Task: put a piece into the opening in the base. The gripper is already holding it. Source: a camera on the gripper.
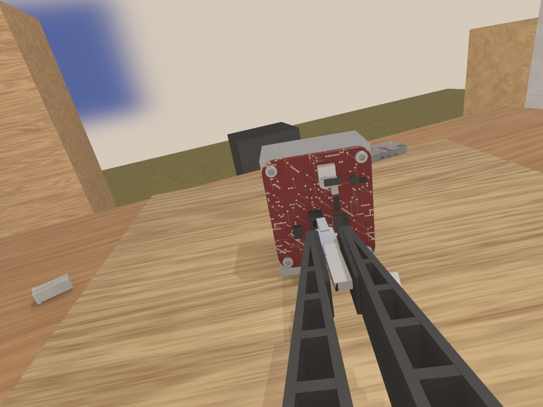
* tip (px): (320,221)
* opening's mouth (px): (317,224)
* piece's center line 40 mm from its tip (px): (339,273)
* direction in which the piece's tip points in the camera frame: [-0.03, -0.41, 0.91]
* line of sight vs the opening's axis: 29 degrees
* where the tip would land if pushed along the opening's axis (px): (315,202)
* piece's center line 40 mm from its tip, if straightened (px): (335,273)

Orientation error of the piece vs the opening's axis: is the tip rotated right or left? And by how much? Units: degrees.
left, 2 degrees

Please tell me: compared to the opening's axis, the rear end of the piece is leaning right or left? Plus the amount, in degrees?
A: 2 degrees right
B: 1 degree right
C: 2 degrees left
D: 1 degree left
A

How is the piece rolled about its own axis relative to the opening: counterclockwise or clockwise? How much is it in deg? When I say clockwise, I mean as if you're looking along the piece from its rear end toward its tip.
Can't tell exactly from this view: somewhere between 15 degrees clockwise and 22 degrees counterclockwise. I'd look again from closer, or from another side.

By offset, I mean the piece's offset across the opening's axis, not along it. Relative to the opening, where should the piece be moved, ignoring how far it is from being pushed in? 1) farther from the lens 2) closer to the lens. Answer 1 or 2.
1

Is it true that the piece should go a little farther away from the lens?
Yes

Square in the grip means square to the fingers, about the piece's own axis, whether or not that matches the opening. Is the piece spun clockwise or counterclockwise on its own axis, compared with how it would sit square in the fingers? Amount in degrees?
Can't tell exactly from this view: probably between 26 degrees clockwise and 11 degrees counterclockwise. I'd look again from closer, or from another side.
